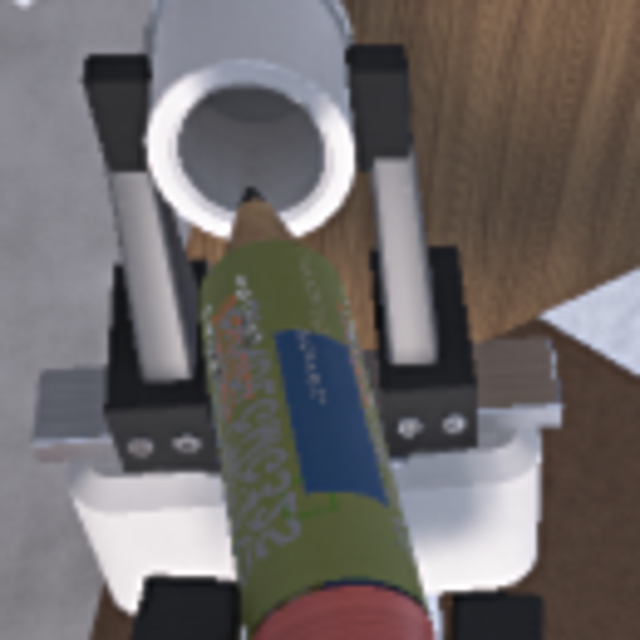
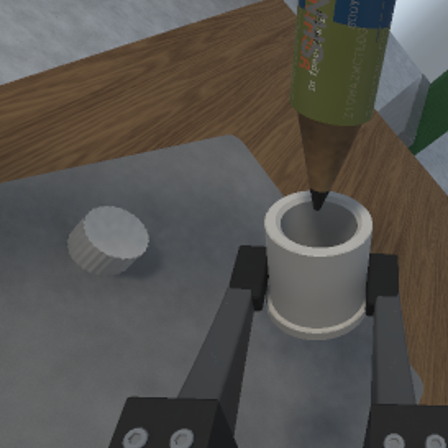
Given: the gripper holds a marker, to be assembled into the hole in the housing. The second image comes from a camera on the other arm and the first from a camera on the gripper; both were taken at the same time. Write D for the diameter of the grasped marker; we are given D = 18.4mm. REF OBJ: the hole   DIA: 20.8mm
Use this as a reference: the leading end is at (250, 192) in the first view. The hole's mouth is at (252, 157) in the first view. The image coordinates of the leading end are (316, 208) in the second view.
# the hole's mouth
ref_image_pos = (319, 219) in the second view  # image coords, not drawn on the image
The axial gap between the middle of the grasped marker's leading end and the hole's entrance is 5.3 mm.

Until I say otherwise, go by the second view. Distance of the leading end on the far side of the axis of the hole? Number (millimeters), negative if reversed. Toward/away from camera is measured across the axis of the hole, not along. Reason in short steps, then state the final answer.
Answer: The second view: leading end at (316, 208), hole at (319, 219)
The first view: leading end at (250, 192), hole at (252, 157)
Let g be the gap along the axis, d the offset away from the second view's camera, and s the offset to the right in the second view
s ≈ -0.7 mm
In the second view it looks 2.8 mm out along the axis: 0.79 g + 0.62 d = 2.8
In the first view it looks 4.7 mm out along the axis: 0.51 g - 0.84 d - 0.19 s = 4.7
Solving: g = 5.3 mm, d = -2.2 mm
So: -2.2
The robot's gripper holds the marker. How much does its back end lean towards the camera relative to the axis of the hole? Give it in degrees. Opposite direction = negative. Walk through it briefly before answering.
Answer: If it were straight, the marker would be seen about 53° from end-on
It's seen about 55° from end-on
Its back end leans 55 - 53 = 2° away from the camera, so its leading end points towards the camera
So: -2
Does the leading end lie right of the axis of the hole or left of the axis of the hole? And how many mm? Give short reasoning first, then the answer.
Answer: Leading end at (316, 208), hole at (319, 219)
Gap along the axis ≈ 5.3 mm
Pushed straight in, it lands at (316, 224)
Its miss has a component of 2.7 px left
Scale that way ≈ 3.77 px/mm
Offset = 2.7 / 3.77 = 0.7 mm
So: left, 0.7 mm
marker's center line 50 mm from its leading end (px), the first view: (294, 409)
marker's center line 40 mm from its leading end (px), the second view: (339, 50)
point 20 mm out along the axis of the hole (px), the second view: (320, 154)
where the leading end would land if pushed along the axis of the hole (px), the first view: (250, 171)
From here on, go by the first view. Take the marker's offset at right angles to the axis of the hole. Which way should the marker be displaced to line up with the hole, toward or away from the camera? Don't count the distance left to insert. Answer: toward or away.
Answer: toward
